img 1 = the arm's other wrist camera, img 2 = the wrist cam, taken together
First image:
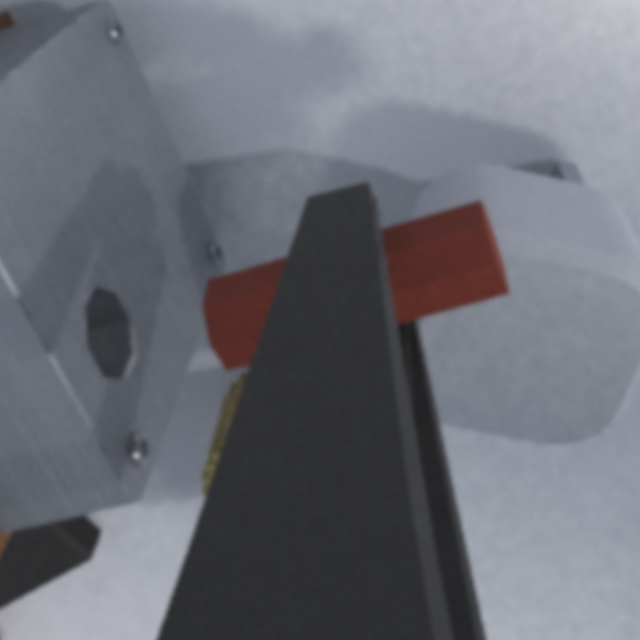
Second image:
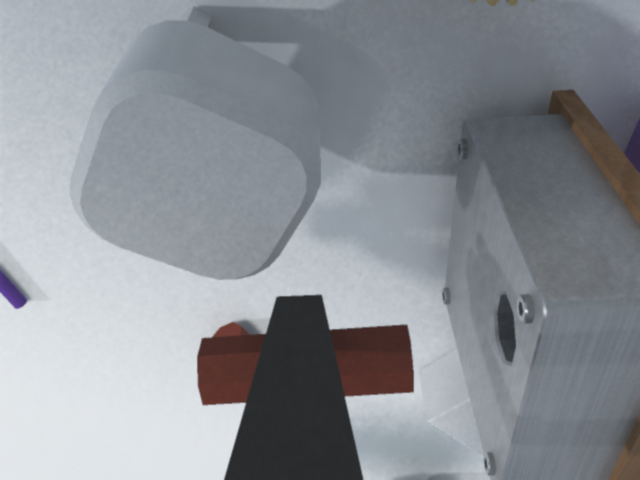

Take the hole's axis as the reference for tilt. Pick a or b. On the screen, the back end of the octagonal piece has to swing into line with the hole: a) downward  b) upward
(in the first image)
a
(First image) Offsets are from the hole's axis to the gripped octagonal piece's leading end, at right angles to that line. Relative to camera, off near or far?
Near
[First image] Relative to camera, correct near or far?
Far
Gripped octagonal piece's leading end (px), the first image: [224, 324]
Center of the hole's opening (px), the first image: [112, 332]
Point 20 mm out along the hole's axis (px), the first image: [245, 298]
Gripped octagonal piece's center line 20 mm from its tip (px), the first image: [367, 283]
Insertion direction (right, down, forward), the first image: [-0.95, 0.27, 0.13]
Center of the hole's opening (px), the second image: [504, 328]
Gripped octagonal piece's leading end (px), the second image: [409, 358]
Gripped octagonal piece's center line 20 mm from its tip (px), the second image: [298, 365]
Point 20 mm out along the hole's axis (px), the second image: [396, 333]
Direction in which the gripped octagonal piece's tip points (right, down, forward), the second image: [1.00, -0.07, -0.04]
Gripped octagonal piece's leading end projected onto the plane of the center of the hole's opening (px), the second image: [511, 353]
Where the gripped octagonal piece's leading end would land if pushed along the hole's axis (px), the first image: [97, 355]
